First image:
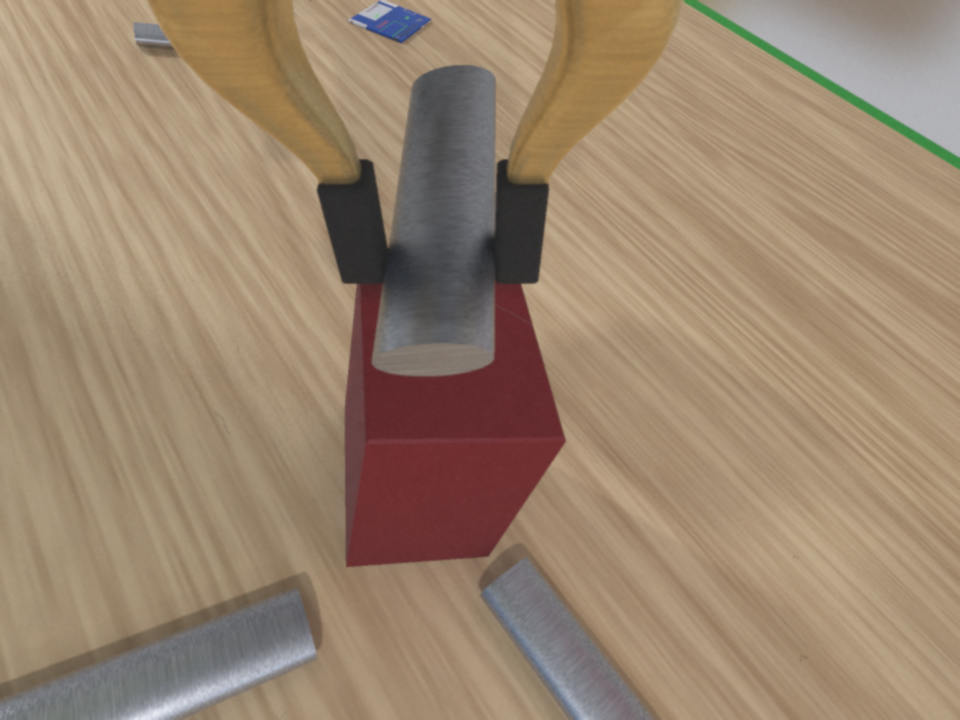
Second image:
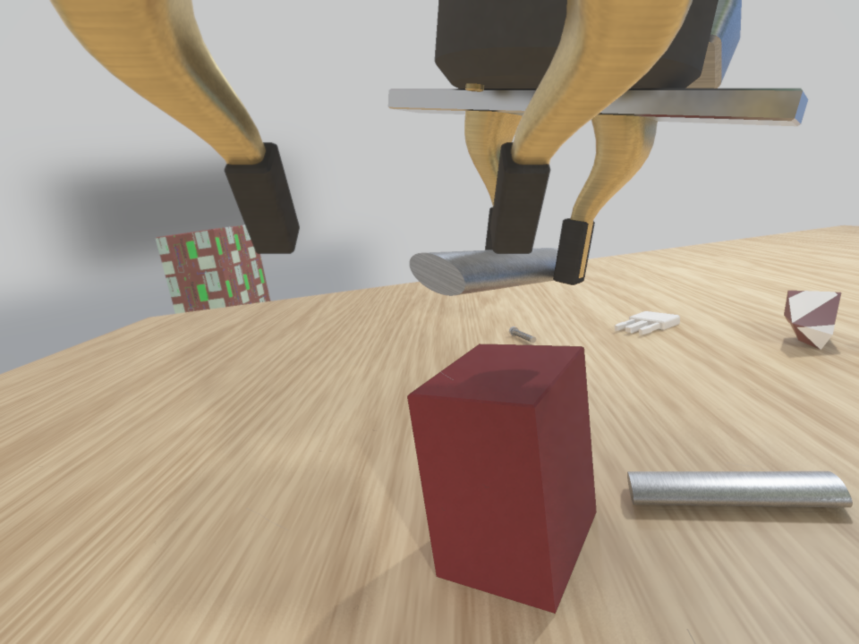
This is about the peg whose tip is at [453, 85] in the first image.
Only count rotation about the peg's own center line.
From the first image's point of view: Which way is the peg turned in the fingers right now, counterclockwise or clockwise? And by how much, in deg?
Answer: Counterclockwise, 9 degrees
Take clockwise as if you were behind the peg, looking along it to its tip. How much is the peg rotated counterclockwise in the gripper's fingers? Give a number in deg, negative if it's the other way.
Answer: +9
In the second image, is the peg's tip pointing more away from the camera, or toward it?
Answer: Toward
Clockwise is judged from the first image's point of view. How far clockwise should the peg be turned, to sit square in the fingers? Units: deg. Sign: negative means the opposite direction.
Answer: +9
